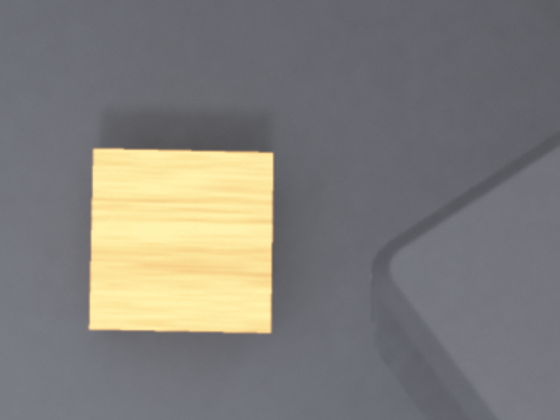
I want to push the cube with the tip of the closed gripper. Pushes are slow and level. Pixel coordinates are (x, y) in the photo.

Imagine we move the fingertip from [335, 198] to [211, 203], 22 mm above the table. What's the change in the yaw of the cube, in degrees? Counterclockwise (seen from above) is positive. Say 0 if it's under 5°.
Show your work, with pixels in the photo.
In the photo, it goes mostly left.
The center of mass is at [177, 244].
The push's line passes above the center of mass.
Pushing left, above the center of mass, turns it counterclockwise.
Answer: 25
